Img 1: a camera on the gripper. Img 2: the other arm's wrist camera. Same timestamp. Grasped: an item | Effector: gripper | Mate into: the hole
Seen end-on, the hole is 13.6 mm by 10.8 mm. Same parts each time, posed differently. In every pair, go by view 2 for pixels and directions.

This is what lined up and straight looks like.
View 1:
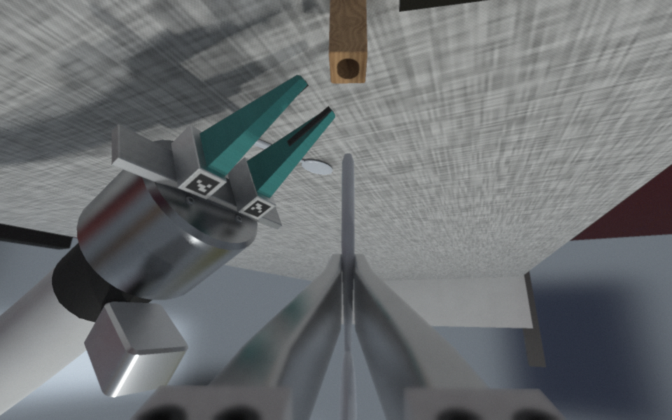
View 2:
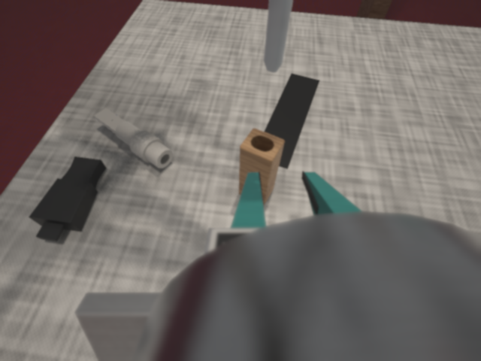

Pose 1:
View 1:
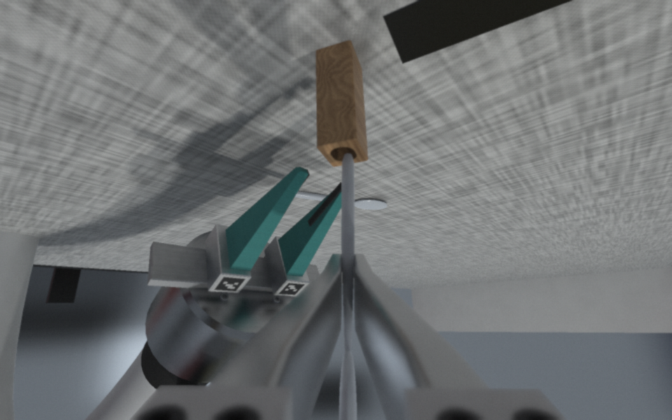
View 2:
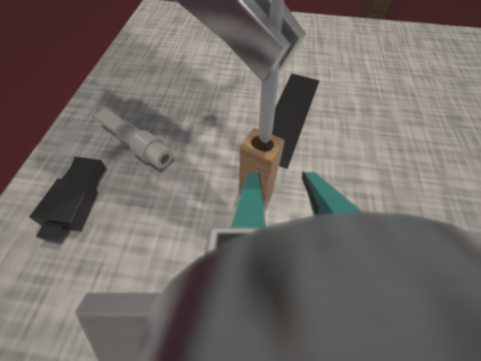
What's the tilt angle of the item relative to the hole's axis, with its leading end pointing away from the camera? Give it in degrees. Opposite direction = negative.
2
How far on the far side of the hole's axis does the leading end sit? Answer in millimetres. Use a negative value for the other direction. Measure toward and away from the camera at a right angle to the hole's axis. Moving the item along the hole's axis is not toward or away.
1.8
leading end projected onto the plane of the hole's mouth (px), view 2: [264, 141]

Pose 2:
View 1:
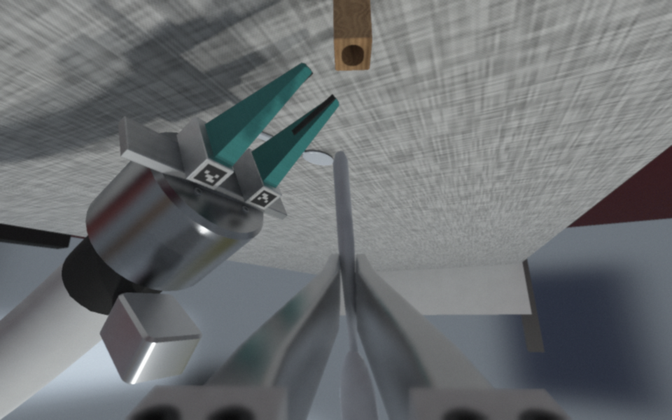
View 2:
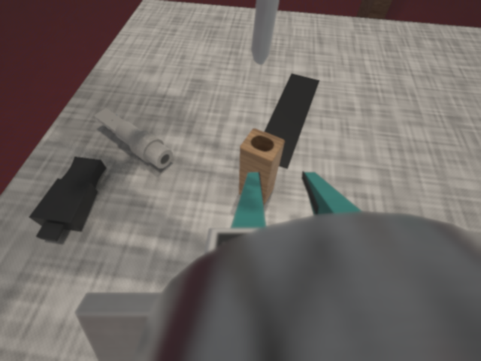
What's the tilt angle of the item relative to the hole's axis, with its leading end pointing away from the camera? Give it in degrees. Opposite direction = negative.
-2
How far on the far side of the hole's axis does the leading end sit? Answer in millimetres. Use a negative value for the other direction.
-5.4
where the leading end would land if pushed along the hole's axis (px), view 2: [251, 149]

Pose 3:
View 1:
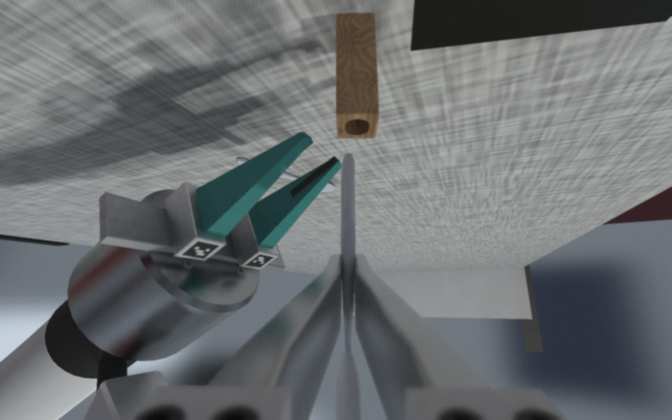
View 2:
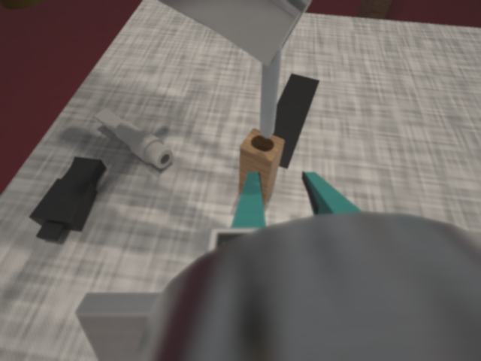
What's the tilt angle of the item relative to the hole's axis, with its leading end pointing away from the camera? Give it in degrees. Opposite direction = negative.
0
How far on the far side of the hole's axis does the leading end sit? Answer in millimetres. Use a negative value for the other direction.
-4.8
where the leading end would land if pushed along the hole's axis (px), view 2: [263, 150]

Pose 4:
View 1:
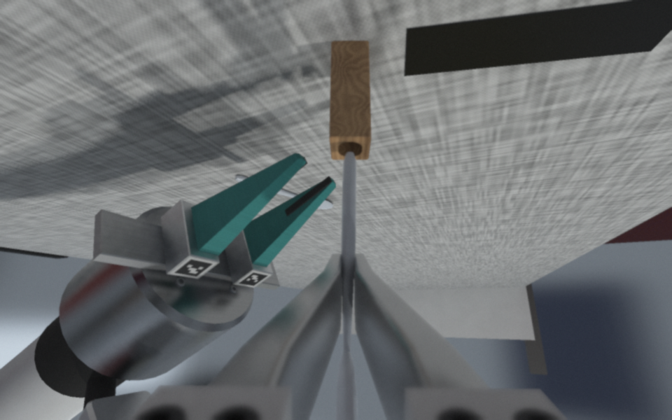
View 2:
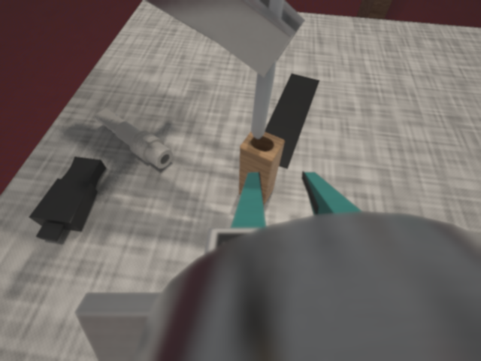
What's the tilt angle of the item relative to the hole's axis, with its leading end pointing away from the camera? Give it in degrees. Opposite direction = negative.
2
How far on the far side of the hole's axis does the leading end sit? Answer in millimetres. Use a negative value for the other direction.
1.2
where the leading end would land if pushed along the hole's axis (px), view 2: [256, 141]
